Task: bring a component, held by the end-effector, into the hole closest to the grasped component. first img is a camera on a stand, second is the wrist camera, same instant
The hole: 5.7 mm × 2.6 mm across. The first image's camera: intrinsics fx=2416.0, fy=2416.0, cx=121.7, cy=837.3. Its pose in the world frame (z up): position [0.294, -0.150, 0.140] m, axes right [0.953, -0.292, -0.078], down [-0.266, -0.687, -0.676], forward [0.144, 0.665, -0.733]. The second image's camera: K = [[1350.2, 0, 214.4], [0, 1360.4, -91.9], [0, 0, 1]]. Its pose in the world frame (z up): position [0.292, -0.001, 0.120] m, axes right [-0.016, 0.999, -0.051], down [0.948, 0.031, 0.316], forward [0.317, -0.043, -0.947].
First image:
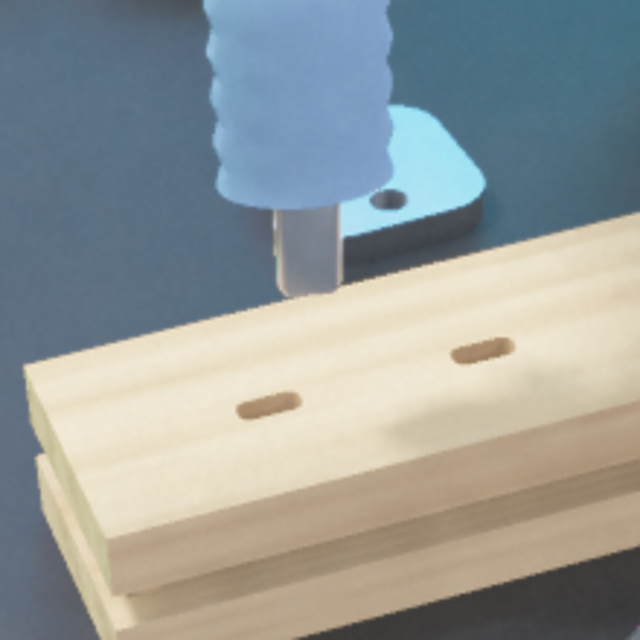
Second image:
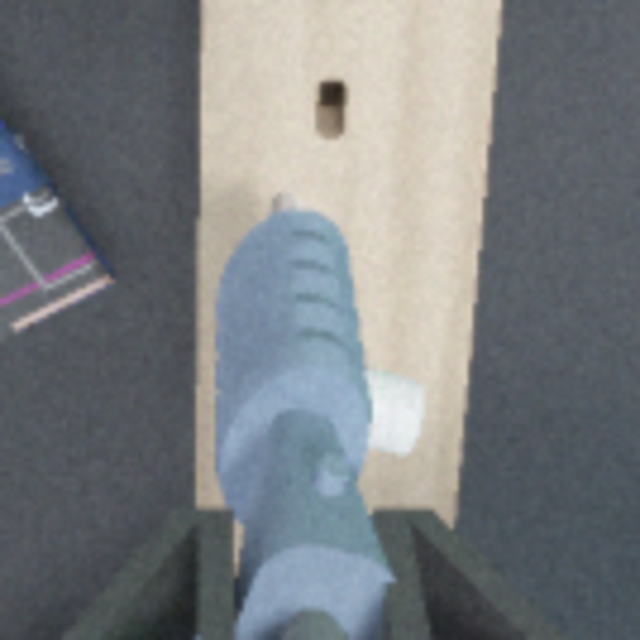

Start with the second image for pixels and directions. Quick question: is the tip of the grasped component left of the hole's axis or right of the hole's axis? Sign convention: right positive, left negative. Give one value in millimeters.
-4.5
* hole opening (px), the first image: (269, 405)
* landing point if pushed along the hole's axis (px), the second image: (279, 131)
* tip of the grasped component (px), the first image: (310, 289)
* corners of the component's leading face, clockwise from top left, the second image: (275, 190), (296, 195), (280, 242), (259, 236)
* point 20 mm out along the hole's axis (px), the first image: (260, 195)

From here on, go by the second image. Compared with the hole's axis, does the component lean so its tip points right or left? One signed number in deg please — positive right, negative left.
-2

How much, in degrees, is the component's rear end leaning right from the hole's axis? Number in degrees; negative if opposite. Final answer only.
2
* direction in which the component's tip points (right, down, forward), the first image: [0.09, 0.70, 0.70]

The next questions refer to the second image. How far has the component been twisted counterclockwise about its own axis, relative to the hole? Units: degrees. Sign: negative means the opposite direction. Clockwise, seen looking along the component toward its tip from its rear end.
-15
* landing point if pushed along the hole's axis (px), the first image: (313, 429)
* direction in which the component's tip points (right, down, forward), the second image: [0.01, -0.32, 0.95]
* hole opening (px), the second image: (331, 108)
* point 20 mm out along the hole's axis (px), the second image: (340, 238)
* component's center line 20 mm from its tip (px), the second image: (289, 388)
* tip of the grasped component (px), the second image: (278, 216)

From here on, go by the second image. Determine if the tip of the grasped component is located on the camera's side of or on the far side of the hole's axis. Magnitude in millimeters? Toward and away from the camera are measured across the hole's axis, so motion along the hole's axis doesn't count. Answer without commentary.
2.0 mm to the far side

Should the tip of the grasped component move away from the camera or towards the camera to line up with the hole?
towards

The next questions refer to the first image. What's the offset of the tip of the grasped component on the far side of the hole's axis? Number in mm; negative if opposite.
-3.4

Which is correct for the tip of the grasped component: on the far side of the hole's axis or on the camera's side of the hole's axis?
camera's side
